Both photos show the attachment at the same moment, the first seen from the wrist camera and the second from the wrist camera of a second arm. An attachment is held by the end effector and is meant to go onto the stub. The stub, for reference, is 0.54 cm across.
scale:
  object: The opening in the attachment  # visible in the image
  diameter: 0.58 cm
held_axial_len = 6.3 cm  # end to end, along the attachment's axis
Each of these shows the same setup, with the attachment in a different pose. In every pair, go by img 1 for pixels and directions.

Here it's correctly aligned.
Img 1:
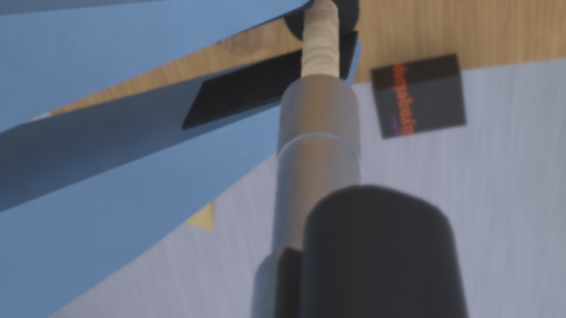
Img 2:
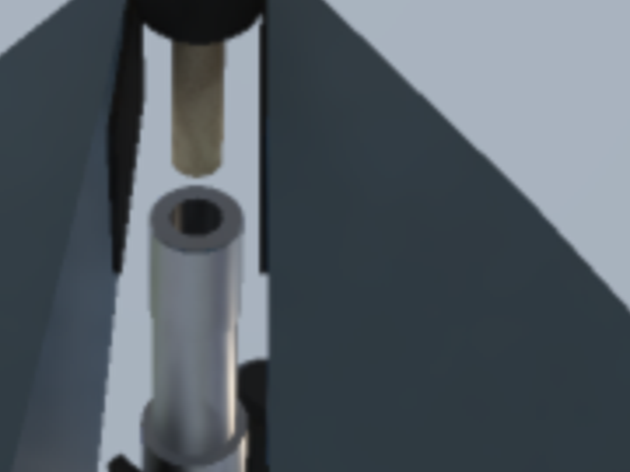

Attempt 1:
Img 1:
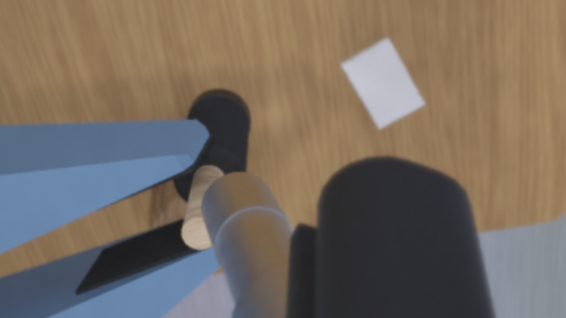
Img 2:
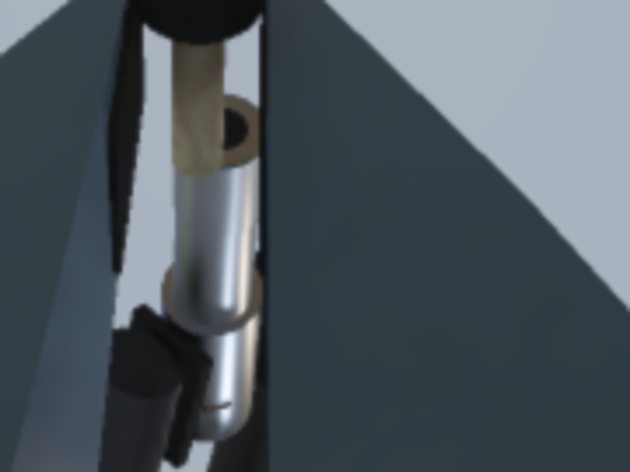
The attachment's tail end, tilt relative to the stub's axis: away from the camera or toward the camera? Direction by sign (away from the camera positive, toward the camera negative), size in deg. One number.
-6
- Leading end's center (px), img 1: [237, 206]

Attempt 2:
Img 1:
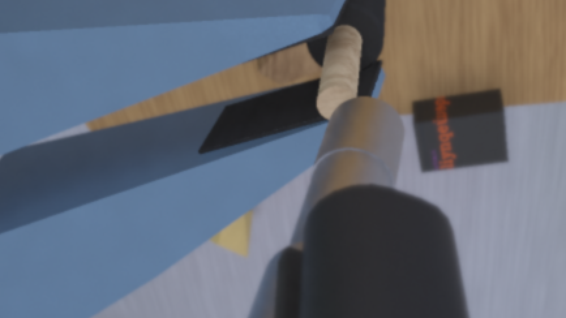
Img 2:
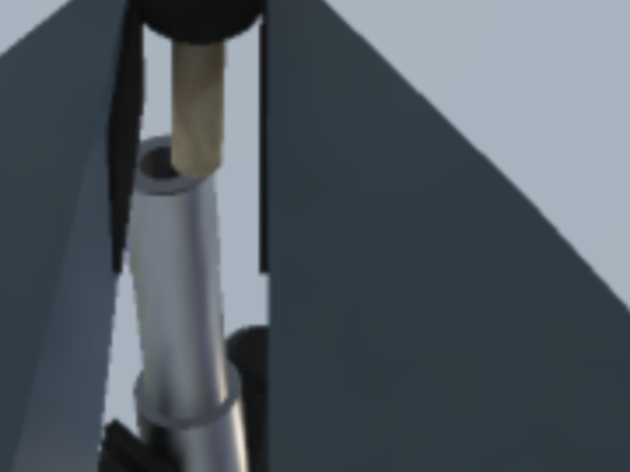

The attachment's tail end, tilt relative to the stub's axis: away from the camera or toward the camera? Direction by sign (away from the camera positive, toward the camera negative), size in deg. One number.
-2
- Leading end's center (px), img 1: [366, 130]

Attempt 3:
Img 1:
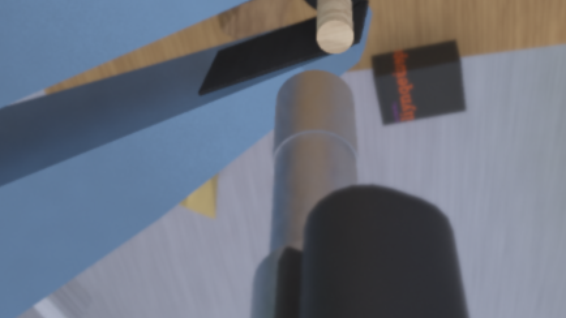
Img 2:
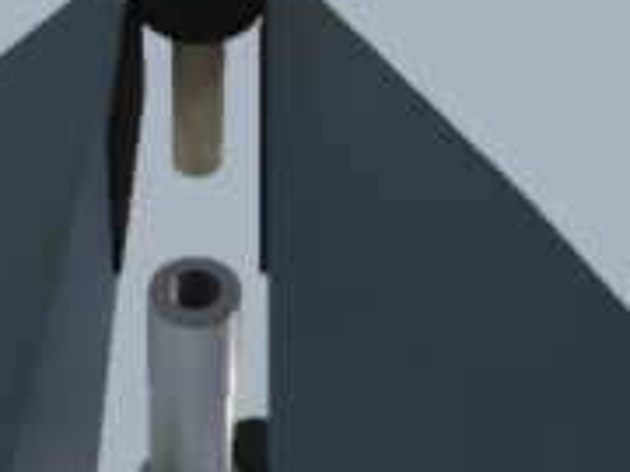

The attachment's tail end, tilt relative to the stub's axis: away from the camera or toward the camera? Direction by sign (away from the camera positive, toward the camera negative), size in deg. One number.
+1
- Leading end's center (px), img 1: [315, 103]
